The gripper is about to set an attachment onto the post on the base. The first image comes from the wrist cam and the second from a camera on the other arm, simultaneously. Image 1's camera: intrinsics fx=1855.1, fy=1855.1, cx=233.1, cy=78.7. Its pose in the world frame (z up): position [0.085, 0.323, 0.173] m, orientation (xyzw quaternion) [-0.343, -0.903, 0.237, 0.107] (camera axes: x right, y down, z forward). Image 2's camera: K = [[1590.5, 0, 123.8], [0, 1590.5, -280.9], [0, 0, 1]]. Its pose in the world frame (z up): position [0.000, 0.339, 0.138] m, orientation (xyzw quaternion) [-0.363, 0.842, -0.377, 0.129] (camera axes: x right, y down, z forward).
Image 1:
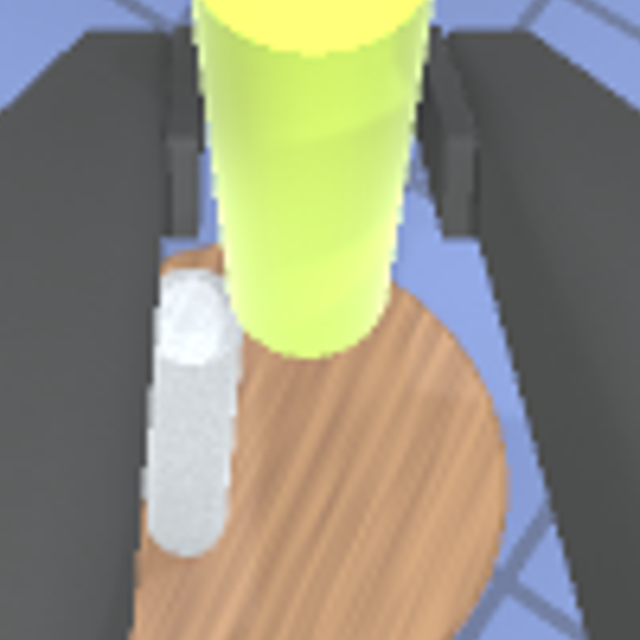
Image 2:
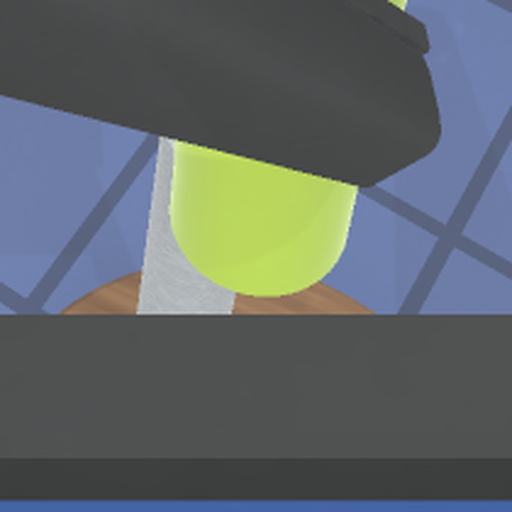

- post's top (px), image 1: [191, 307]
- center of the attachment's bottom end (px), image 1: [307, 282]
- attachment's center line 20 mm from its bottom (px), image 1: [309, 182]
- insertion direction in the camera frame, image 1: [-0.03, 0.50, 0.86]
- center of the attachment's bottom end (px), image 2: [258, 216]
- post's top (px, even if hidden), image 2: [218, 110]
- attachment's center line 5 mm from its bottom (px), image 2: [264, 179]
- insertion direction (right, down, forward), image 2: [-0.06, 0.73, 0.68]
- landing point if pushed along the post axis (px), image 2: [257, 220]
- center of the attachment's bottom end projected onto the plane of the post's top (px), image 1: [307, 285]
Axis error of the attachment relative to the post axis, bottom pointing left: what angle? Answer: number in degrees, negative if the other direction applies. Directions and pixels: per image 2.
-2
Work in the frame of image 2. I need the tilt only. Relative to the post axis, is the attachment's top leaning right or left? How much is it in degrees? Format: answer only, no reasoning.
2° left
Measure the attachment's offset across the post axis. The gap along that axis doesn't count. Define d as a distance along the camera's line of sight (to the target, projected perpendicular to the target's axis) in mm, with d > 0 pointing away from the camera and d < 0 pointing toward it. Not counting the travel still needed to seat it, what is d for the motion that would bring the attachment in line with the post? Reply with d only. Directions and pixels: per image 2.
9.1
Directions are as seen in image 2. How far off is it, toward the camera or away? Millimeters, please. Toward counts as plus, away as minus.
+9.1 mm
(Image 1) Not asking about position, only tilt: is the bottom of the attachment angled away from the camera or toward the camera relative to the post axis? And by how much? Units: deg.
1° away
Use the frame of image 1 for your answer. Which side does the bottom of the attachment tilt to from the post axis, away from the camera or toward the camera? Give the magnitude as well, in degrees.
1° away
